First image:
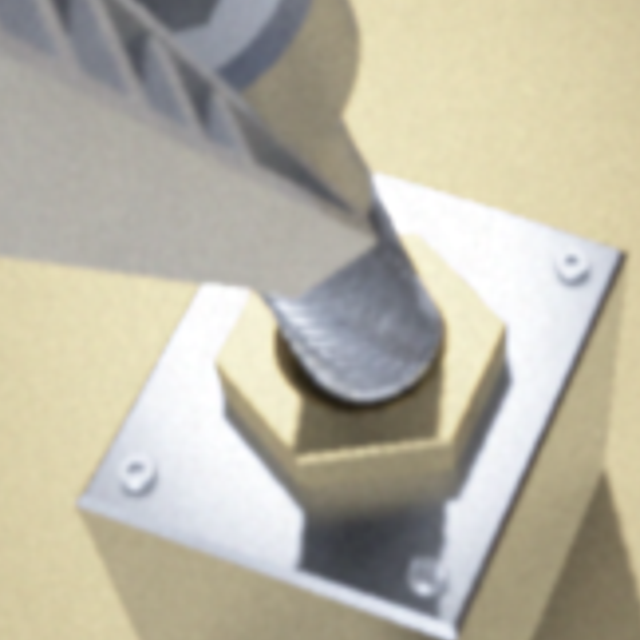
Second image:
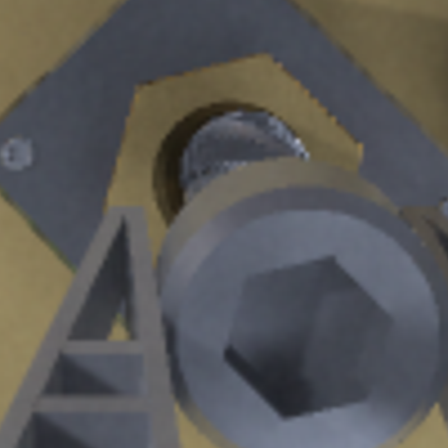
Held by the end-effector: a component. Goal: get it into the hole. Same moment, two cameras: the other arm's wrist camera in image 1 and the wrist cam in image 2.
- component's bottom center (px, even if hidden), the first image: (372, 336)
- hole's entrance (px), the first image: (360, 339)
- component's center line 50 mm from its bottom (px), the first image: (214, 68)
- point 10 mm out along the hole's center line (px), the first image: (353, 283)
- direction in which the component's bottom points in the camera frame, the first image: [0.20, 0.26, 0.94]
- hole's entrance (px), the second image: (231, 180)
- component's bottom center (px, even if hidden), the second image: (243, 172)
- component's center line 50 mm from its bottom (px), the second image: (289, 292)
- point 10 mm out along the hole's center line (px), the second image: (230, 178)
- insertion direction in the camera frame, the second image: [0.13, 0.17, 0.98]
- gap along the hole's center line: 1.9 mm
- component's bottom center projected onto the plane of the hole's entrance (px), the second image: (243, 172)
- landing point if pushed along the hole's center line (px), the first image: (373, 346)

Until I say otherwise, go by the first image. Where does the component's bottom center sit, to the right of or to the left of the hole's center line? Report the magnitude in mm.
right, 1.4 mm

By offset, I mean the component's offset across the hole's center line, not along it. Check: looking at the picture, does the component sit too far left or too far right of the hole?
Too far right

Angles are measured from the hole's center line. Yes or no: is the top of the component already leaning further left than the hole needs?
yes

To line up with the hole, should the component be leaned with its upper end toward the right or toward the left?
Its upper end should be leaned toward the right.

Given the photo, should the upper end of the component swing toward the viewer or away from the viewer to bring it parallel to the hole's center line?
away

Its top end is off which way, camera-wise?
Toward the camera.

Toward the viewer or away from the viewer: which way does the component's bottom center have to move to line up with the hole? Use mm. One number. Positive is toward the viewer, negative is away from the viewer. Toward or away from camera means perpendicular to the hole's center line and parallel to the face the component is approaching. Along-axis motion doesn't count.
-1.2
